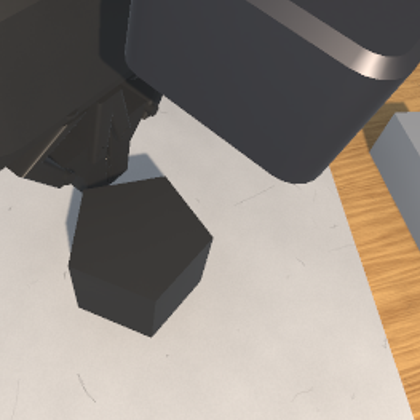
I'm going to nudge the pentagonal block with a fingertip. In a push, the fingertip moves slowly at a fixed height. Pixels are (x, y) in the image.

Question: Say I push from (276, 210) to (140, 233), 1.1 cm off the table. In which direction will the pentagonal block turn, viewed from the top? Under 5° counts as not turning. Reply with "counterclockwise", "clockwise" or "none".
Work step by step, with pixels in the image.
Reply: In the image, it goes mostly left.
The center of mass is at (136, 255). Projected to the push's height, it's at (136, 263).
The push's line passes above the center of mass.
Pushing left, above the center of mass, turns it counterclockwise.
Answer: counterclockwise
